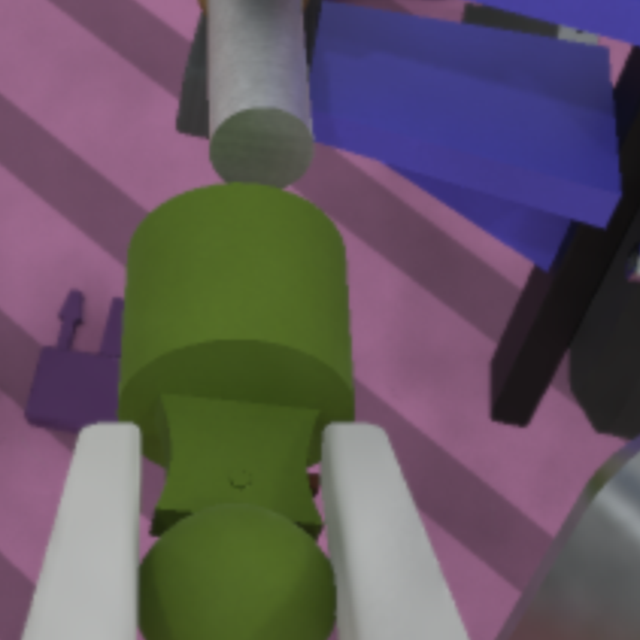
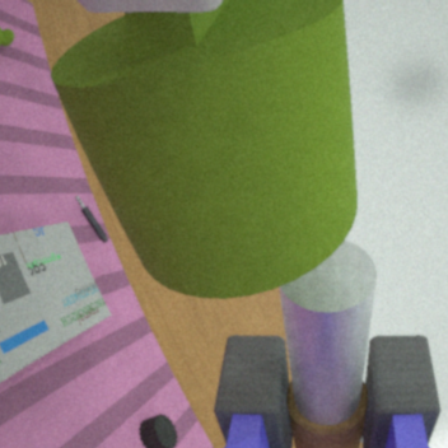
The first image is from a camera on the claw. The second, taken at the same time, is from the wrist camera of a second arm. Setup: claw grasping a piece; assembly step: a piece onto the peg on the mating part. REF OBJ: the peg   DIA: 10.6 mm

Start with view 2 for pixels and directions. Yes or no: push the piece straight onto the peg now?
No. Tilt the piece's tail end 5° right, pivoting on its leading end. Shift the piece 7.9 mm right and 2.3 mm towards the camera. Then slide it straight on.
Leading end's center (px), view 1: x=236, y=261
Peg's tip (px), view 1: x=261, y=151
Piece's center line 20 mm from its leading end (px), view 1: x=235, y=419
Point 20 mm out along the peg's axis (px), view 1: x=268, y=286
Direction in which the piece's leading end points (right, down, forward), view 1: [0.03, -0.82, 0.57]
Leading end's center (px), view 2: x=243, y=210
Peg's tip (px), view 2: x=327, y=272
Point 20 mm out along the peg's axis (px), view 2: x=327, y=102
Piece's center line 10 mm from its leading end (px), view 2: x=219, y=123
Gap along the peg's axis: 7.7 mm
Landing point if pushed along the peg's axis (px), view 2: x=253, y=263
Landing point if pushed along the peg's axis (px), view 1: x=235, y=212
